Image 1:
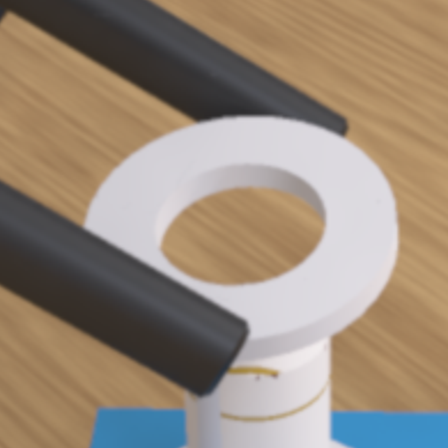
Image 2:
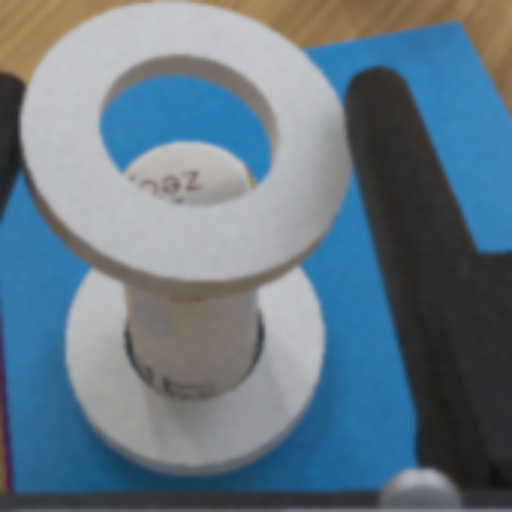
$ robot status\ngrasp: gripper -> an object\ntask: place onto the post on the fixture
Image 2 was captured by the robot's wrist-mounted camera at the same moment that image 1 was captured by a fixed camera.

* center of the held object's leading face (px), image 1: (244, 246)
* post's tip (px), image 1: (255, 319)
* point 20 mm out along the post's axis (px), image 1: (252, 211)
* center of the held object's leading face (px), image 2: (184, 146)
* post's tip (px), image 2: (185, 195)
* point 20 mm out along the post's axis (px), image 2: (179, 111)
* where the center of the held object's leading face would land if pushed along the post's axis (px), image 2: (188, 203)
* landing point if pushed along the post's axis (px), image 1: (246, 320)
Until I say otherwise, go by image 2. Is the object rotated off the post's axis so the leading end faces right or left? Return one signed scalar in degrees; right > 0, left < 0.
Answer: -11
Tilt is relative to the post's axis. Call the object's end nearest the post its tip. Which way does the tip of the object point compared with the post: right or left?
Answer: Left
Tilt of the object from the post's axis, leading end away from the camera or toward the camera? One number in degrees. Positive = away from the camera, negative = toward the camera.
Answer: +2
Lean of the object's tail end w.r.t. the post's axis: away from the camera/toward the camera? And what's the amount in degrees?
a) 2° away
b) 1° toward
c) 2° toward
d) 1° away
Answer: c
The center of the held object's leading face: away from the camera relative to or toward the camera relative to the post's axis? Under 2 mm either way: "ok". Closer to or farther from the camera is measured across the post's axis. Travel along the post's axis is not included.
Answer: ok
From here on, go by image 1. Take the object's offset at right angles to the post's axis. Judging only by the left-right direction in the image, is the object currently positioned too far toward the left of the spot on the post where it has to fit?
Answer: Yes
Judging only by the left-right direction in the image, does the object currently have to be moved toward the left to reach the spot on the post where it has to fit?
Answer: No
